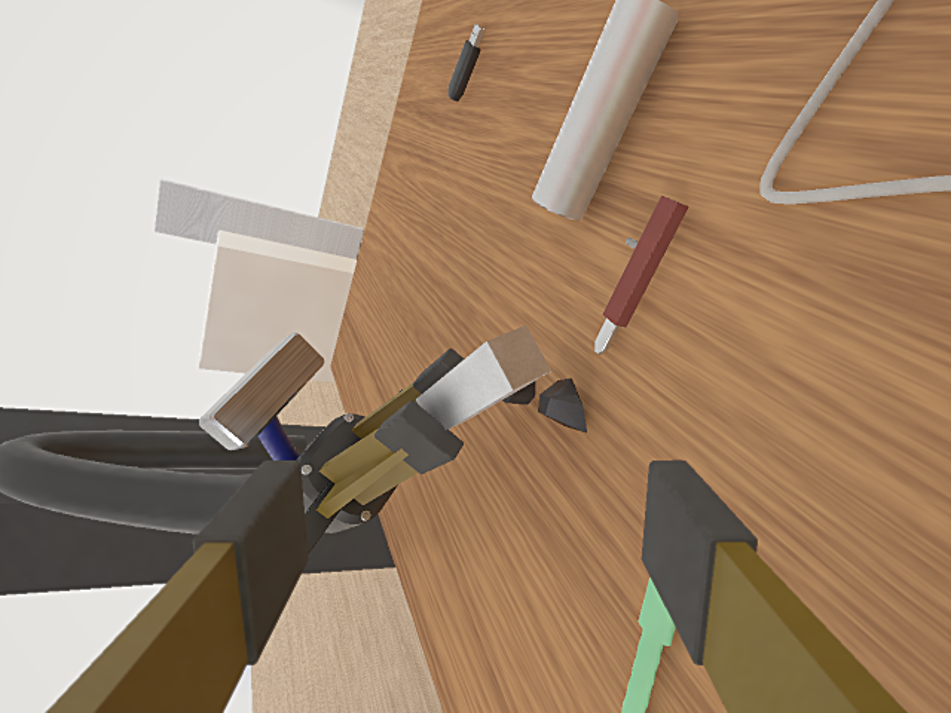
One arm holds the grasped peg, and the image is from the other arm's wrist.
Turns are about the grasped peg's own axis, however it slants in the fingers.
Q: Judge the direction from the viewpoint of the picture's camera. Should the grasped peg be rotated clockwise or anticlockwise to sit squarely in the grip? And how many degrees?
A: anticlockwise, 26.4°
